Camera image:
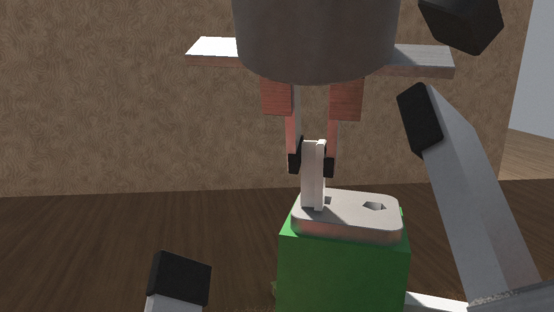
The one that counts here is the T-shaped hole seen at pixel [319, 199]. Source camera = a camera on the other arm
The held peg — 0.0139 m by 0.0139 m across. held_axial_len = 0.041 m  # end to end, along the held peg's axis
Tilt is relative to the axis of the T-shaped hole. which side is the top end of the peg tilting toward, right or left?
left
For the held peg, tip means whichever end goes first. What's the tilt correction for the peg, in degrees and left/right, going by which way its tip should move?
2° left
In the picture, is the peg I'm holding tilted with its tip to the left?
No
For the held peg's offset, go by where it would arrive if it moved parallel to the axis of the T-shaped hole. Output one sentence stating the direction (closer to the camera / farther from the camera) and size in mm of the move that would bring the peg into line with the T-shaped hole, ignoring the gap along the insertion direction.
Move it 15 mm farther from the camera.
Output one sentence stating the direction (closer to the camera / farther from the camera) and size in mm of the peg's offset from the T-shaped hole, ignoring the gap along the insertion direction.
The peg is 15 mm closer to the camera.
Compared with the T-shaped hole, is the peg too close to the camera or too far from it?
Too close
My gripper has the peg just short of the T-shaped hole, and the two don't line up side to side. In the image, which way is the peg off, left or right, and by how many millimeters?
Left, 5 mm
